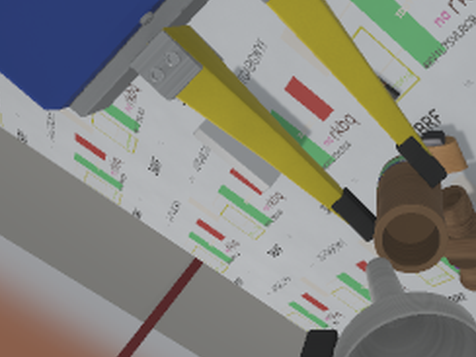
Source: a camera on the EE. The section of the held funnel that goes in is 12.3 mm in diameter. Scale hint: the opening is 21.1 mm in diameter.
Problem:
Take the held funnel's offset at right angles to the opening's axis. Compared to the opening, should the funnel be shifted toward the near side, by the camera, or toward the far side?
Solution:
Toward the near side, 11.7 mm.
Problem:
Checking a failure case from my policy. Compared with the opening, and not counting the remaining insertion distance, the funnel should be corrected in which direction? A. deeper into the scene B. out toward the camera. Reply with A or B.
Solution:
B
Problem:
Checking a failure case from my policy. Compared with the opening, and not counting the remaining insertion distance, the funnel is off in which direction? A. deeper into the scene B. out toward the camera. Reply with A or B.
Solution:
A
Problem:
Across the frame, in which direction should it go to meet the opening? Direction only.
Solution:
right
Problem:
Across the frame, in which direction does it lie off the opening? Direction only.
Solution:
left
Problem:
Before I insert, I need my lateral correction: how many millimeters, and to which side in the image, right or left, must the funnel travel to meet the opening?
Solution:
11.4 mm, right
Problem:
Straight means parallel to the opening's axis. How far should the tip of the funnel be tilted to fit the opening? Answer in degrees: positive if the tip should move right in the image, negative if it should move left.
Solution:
+11°
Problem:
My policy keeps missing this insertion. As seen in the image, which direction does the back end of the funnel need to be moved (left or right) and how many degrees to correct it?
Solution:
Left, 11 degrees
